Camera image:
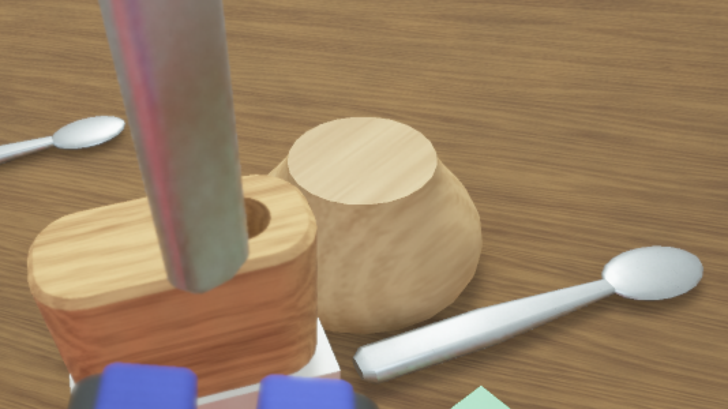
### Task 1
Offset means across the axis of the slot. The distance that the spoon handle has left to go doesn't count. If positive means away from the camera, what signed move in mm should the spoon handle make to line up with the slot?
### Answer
+16.0 mm

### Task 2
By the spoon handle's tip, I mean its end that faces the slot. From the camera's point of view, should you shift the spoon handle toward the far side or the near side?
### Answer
The far side

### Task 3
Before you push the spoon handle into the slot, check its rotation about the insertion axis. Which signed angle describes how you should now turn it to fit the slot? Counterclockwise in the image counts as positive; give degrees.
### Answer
-20°

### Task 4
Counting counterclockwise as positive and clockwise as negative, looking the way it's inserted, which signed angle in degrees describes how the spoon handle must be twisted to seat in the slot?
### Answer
-20°

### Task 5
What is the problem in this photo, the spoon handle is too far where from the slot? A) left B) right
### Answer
A

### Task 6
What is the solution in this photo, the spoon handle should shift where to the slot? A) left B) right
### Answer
B
